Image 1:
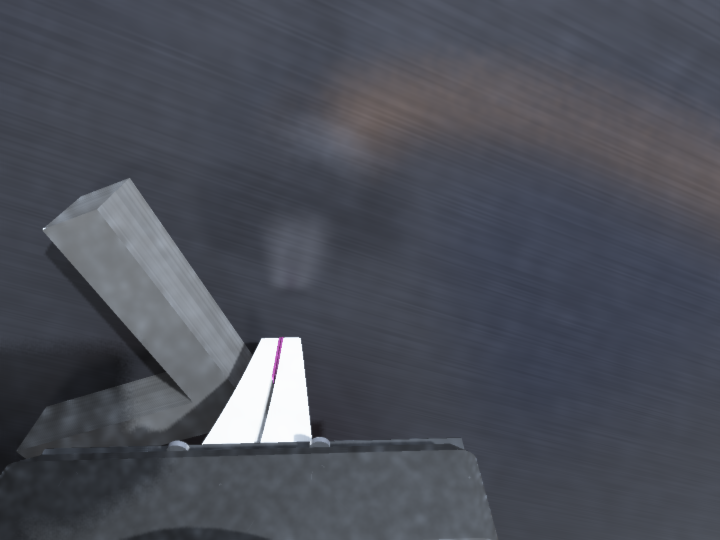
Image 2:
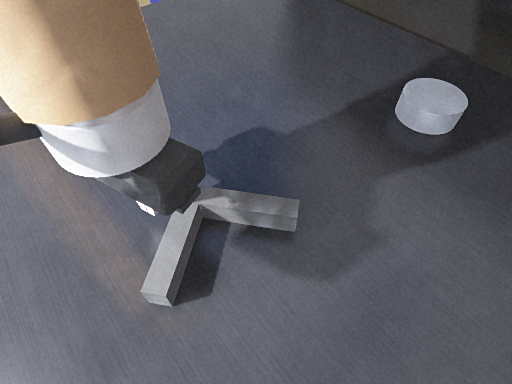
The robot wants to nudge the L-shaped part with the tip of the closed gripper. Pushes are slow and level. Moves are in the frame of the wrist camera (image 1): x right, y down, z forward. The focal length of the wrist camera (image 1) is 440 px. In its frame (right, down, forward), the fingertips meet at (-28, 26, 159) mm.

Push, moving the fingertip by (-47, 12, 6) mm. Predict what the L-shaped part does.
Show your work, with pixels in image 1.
The push goes from (281, 341) to (159, 369).
In image 1, it goes mostly left.
The center of mass is at (152, 368). Projected to the push's height, it's at (149, 375).
The push's line passes through the center of mass.
Pushing left, through the center of mass, slides it with almost no turn.
Answer: It slides along with almost no turn.

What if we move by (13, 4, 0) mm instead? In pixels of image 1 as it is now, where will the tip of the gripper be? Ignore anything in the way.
(317, 351)

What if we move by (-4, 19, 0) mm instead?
(269, 394)

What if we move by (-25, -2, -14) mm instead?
(199, 340)
